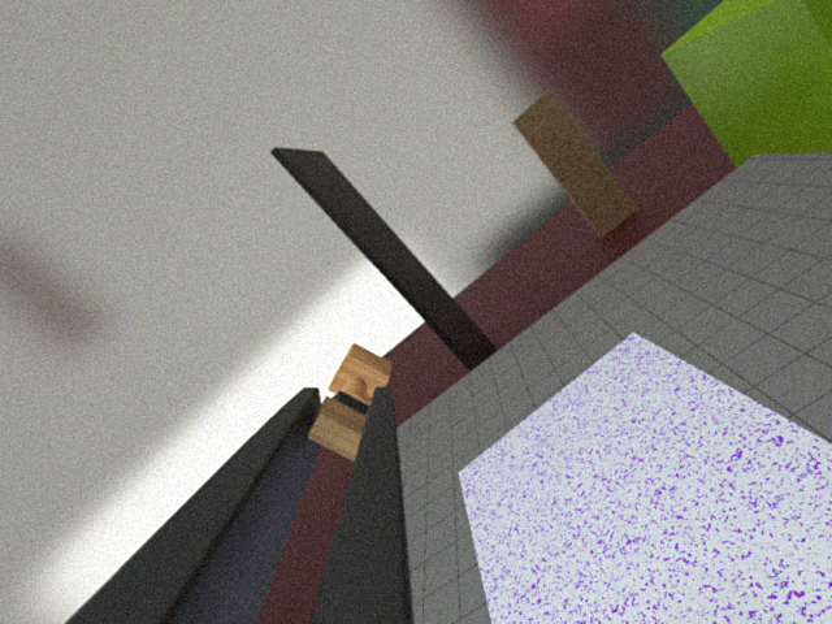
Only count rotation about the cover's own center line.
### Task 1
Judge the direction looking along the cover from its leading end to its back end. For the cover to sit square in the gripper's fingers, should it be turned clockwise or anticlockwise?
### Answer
clockwise

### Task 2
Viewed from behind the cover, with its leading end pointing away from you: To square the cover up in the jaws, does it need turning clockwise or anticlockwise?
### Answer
anticlockwise

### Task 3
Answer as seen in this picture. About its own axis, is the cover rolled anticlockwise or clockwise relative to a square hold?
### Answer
clockwise
